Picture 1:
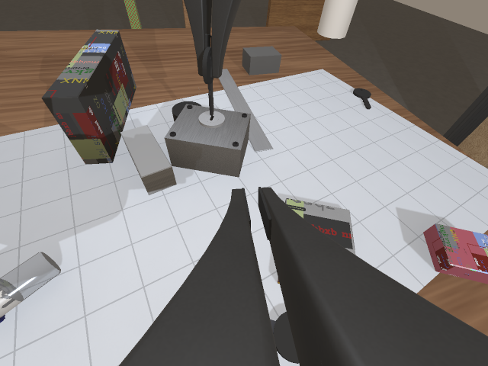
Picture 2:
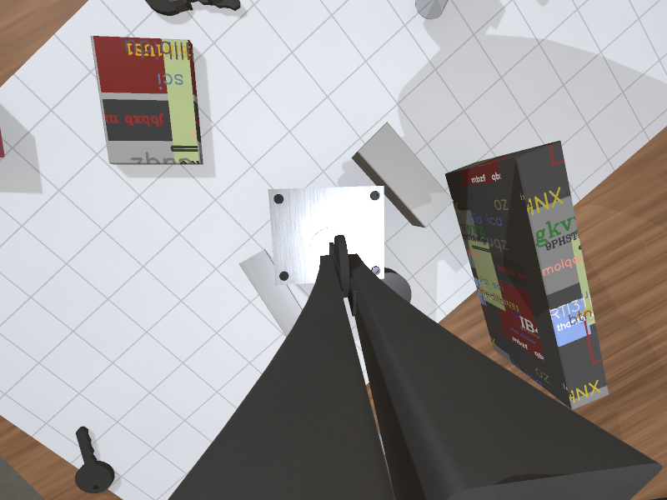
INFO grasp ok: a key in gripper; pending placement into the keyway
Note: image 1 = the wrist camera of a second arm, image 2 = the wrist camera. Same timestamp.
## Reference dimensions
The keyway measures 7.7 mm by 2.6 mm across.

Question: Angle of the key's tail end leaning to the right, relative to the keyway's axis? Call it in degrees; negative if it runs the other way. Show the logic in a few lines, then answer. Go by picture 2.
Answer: Tip at (331, 249)
50 mm back along its center line: (343, 270)
If it were straight, that would be at (343, 270)
The difference has a component of 0.3 px to the left
At about 2.6 px/mm, that's 0.3 / 2.6 = 0.1 mm
Its tail end leans asin(0.1 / 50) = 0° that way
Answer: 0
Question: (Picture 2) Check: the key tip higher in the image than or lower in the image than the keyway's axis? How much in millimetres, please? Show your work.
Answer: Tip at (331, 249), keyway at (331, 248)
Gap along the axis ≈ 3.1 mm
Pushed straight in, it lands at (331, 248)
Its miss has a component of 0.1 px toward the top of the picture
Scale that way ≈ 1.71 px/mm
Offset = 0.1 / 1.71 = 0.1 mm
Answer: Higher, 0.1 mm
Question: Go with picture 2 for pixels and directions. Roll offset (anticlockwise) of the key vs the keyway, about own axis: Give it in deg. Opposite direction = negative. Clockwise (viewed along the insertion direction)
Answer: 0
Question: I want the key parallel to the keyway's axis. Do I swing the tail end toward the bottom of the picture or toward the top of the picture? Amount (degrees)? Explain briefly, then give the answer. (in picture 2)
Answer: Tip at (331, 249)
50 mm back along its center line: (343, 270)
If it were straight, that would be at (343, 270)
The difference has a component of 0.2 px toward the top of the picture
At about 2.55 px/mm, that's 0.2 / 2.55 = 0.1 mm
Its tail end leans asin(0.1 / 50) = 0° that way
Answer: 0 degrees
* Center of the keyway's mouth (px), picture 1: (211, 118)
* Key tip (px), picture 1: (211, 115)
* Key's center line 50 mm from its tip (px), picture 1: (208, 56)
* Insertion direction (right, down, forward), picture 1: [-0.07, 0.65, 0.76]
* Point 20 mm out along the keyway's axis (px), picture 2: (334, 254)
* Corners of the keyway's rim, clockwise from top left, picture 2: (328, 242), (333, 241), (333, 254), (329, 255)
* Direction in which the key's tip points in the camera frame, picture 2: [-0.09, -0.16, 0.98]
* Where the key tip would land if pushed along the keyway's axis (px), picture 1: (212, 118)
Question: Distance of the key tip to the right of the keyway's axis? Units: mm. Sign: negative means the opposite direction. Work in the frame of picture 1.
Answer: 0.2
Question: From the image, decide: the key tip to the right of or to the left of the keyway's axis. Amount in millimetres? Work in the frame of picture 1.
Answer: Right, 0.2 mm
